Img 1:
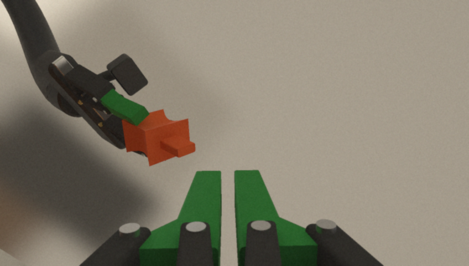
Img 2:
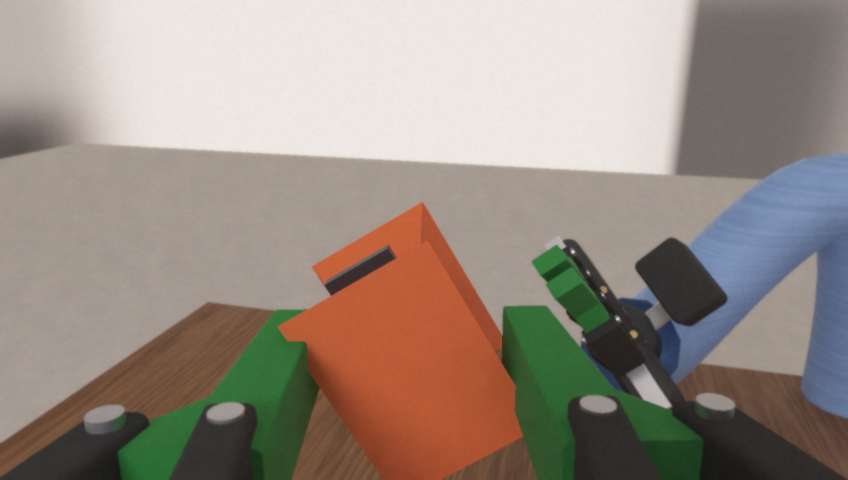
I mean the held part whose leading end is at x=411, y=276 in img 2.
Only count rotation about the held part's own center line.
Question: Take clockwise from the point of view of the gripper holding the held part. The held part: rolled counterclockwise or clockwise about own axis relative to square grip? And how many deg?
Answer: 30° counterclockwise

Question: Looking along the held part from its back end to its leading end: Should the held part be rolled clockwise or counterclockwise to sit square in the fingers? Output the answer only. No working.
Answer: Clockwise

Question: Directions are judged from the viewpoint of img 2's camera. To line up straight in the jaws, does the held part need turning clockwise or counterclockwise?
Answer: Clockwise

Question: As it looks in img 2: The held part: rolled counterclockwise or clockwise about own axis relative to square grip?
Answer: Counterclockwise
